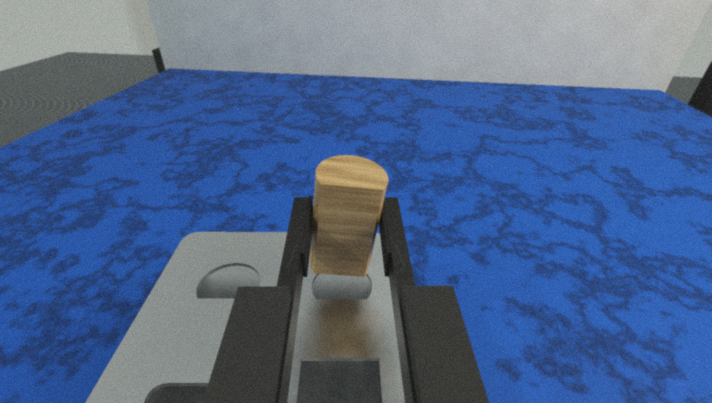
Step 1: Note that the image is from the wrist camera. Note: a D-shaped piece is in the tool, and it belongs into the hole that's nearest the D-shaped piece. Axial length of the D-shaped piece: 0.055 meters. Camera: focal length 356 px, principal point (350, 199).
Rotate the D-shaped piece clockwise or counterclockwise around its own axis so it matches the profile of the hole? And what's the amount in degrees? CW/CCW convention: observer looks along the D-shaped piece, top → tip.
Clockwise, 1°
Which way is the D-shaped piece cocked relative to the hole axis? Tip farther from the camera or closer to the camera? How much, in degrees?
Farther, 4°
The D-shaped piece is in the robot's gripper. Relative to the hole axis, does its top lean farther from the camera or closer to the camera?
Closer
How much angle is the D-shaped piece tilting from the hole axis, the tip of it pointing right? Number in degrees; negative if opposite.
-6
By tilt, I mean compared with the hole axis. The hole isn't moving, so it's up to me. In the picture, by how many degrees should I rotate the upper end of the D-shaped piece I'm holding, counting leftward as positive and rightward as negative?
6°
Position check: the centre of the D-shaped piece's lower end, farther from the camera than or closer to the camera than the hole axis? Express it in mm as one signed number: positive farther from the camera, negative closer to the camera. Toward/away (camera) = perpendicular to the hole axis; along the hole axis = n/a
0
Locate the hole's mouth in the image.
(341, 285)
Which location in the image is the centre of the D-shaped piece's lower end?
(339, 261)
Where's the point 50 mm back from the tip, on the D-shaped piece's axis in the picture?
(350, 184)
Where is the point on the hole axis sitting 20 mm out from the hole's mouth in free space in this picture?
(341, 258)
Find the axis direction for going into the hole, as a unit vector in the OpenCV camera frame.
[-0.01, 0.83, 0.56]
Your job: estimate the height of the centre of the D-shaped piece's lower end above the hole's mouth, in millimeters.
18 mm
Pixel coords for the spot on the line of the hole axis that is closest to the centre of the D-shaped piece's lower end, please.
(341, 261)
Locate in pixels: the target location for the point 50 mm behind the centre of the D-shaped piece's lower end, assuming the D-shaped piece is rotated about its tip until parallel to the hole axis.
(338, 179)
